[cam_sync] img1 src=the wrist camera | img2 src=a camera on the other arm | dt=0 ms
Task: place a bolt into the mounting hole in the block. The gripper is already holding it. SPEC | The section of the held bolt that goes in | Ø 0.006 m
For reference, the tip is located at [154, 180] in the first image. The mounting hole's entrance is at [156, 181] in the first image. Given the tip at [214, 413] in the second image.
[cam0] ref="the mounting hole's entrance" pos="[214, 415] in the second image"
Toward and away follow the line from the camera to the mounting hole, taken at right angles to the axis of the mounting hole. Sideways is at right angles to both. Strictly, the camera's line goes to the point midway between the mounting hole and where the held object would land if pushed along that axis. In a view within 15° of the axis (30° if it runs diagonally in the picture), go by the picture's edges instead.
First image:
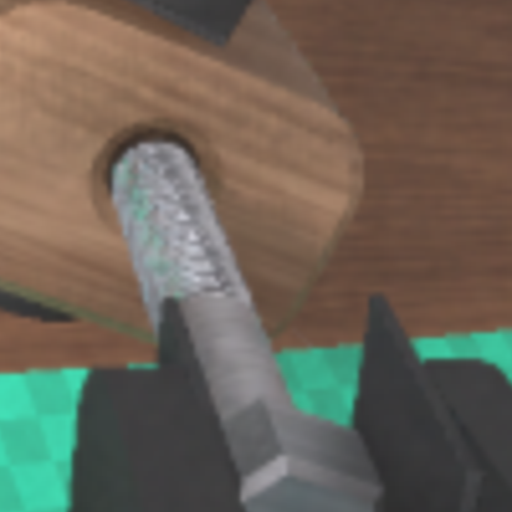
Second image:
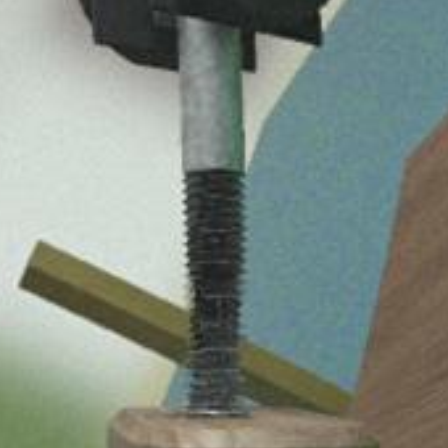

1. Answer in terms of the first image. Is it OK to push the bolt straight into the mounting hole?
Yes. It's lined up and straight, so guide it straight in.
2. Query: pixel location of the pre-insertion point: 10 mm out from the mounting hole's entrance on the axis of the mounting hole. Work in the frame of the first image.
[181, 248]
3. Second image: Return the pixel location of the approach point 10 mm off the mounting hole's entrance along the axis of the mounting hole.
[215, 303]
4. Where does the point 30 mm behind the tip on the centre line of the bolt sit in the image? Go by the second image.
[210, 84]
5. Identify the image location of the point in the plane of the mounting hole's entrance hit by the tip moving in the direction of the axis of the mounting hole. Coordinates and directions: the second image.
[214, 415]
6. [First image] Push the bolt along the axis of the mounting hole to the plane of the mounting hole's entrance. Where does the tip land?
[153, 179]
